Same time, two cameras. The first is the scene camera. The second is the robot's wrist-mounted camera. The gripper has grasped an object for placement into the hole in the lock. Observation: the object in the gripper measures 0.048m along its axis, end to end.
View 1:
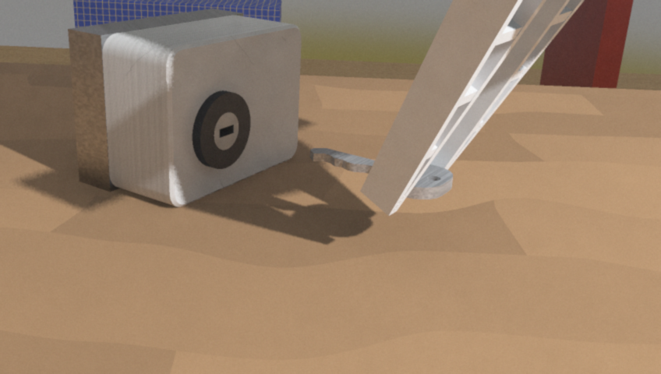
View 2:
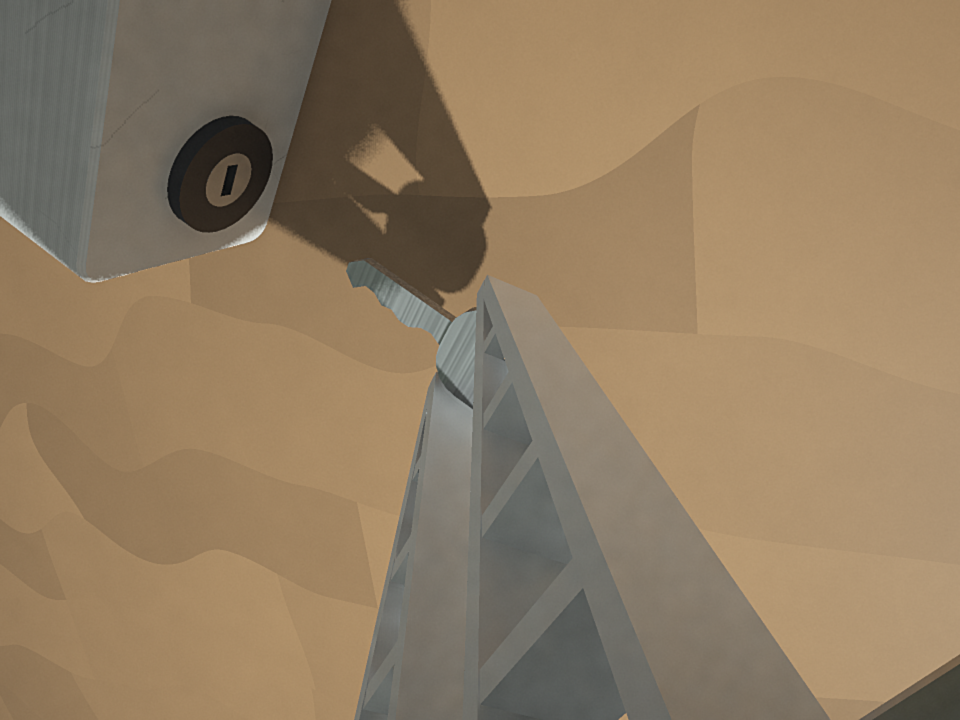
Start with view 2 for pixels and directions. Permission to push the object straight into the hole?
Yes. It's lined up and straight, so push it straight in.
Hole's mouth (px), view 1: (226, 131)
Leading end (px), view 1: (311, 152)
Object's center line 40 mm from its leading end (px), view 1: (423, 181)
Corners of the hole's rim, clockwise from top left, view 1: (219, 129), (233, 124), (233, 133), (219, 138)
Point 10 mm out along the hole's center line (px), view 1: (249, 137)
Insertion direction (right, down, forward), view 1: [-0.84, -0.23, 0.48]
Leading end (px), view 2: (351, 265)
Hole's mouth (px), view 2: (229, 180)
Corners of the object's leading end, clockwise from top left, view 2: (349, 262), (356, 259), (353, 268), (345, 270)
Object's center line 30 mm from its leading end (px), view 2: (462, 343)
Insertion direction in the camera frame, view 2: [-0.81, -0.56, 0.17]
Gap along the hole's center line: 35.6 mm
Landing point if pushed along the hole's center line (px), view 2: (228, 180)
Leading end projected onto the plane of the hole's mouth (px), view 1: (226, 130)
